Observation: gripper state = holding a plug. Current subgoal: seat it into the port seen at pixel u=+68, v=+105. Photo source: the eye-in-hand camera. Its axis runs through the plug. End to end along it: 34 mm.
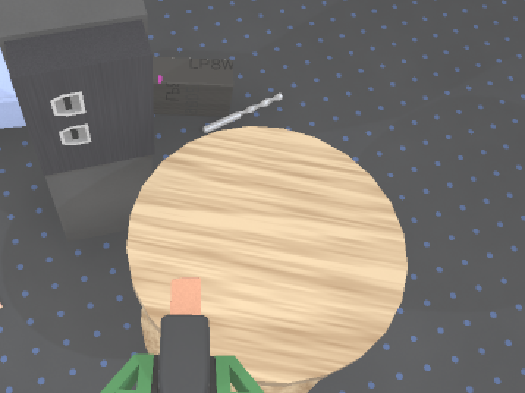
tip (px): (185, 284)
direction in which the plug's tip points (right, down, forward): [0.02, -0.81, 0.58]
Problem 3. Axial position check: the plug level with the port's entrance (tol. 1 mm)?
no
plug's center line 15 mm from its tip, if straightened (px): (201, 341)
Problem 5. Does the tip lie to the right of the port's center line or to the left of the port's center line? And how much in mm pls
20.5 mm right
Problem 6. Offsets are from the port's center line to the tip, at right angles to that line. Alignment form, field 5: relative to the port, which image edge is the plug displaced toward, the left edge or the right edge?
Right edge
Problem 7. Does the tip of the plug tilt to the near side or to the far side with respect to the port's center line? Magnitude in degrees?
11 deg to the far side
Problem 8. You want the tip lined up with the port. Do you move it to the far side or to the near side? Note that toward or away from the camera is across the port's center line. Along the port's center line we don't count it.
far side
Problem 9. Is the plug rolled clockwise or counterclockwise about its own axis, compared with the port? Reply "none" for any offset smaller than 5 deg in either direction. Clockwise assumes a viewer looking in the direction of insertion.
none
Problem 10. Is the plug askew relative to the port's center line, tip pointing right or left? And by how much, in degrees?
15 deg right
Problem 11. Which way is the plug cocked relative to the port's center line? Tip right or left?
right
